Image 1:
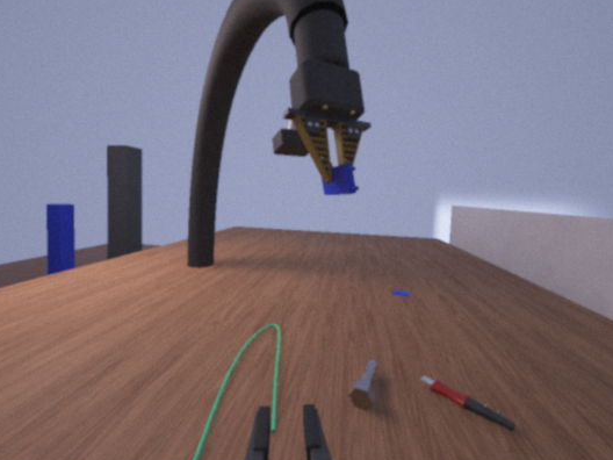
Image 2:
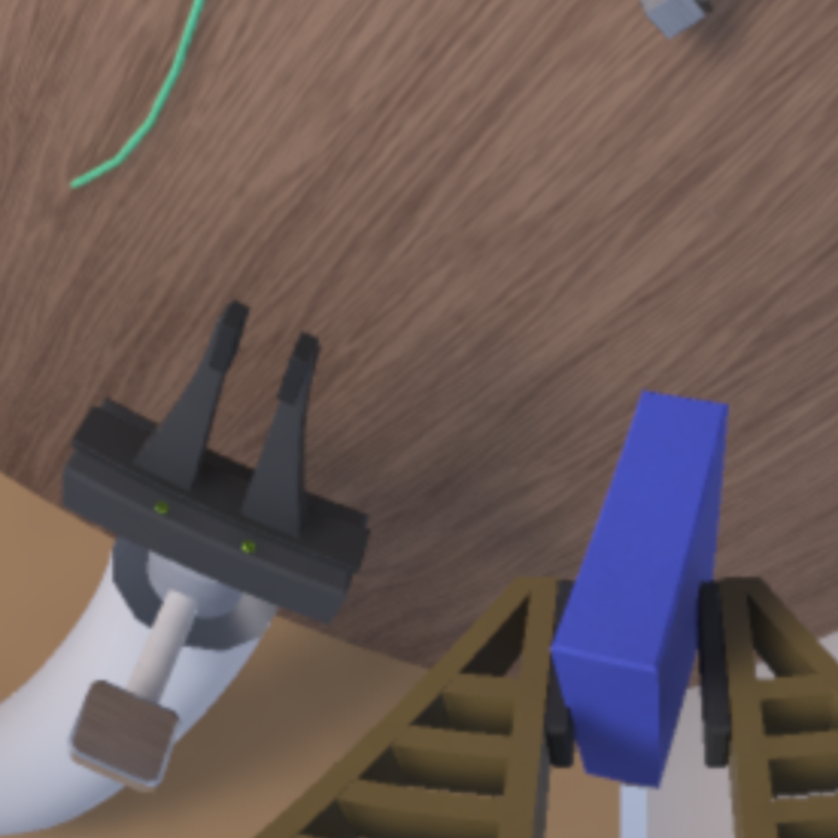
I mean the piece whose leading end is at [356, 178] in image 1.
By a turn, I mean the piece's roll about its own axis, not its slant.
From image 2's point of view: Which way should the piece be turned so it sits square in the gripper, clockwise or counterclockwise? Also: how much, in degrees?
Counterclockwise, 13.9°

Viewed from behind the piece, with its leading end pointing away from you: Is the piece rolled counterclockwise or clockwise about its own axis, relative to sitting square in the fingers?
Clockwise

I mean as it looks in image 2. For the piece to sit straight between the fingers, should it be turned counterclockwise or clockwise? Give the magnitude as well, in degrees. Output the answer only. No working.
Counterclockwise, 13.9°
